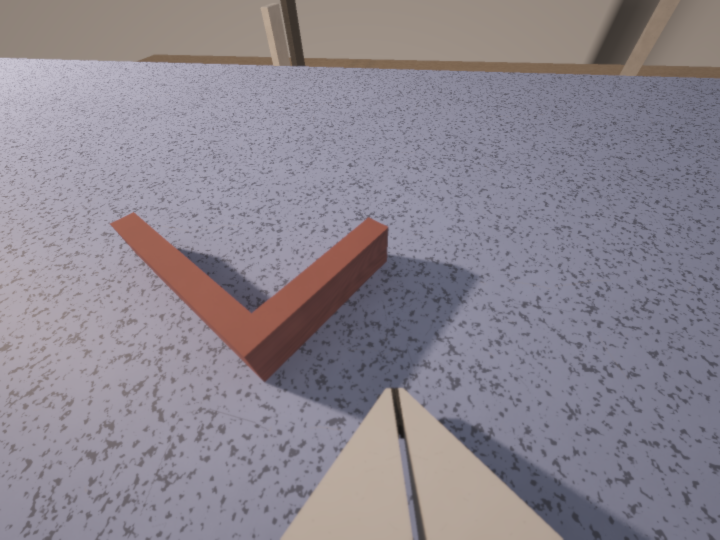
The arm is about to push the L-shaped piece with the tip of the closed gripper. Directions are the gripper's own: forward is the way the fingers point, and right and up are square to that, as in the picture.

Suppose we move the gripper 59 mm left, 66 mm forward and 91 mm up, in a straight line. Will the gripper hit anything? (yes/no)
yes

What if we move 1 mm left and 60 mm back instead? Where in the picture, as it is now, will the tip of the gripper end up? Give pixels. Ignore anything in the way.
(411, 537)

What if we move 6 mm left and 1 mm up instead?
(380, 390)

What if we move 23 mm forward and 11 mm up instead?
(390, 348)
